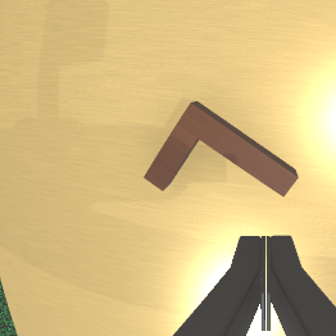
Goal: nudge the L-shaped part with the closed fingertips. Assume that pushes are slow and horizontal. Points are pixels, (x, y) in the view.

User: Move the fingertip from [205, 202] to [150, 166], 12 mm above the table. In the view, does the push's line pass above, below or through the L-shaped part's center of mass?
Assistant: Below it

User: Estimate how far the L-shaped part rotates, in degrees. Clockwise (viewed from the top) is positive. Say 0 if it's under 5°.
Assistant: 28
